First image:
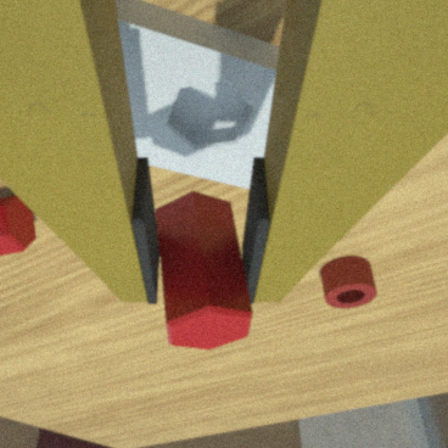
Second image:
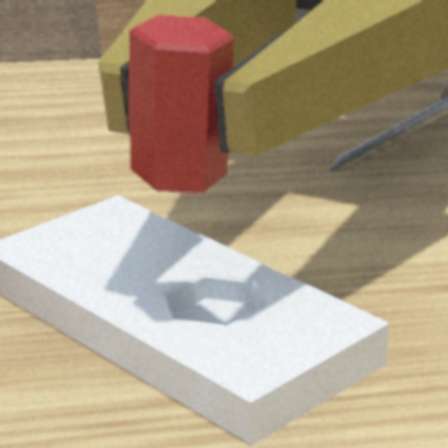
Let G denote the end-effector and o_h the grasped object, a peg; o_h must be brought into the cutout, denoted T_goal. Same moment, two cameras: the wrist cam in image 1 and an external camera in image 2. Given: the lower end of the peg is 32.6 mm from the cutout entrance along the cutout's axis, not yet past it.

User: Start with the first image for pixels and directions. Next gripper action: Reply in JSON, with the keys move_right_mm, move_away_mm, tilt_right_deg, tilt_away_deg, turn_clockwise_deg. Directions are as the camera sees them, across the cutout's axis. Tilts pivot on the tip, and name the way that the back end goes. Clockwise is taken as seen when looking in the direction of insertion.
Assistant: {"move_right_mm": 5.0, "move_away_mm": -3.9, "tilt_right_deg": -6, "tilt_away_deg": 0, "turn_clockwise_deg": 20}
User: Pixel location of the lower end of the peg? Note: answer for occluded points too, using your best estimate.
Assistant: (193, 216)
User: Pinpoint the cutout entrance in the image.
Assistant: (209, 117)
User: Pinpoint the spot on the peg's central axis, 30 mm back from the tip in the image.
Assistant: (208, 320)
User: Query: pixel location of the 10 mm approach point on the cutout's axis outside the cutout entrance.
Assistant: (210, 142)
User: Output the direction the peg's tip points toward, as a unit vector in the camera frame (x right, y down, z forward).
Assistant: [-0.12, -0.83, 0.55]
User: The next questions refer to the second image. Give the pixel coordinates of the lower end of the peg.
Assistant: (178, 175)
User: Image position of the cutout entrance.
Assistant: (215, 298)
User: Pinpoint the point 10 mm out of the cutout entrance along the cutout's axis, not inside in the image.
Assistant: (212, 261)
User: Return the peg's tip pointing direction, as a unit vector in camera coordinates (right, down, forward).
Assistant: [-0.12, 0.79, 0.60]
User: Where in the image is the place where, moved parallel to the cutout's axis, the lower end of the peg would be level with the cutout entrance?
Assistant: (189, 301)
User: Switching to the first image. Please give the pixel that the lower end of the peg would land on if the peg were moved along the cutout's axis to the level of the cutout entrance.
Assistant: (192, 128)
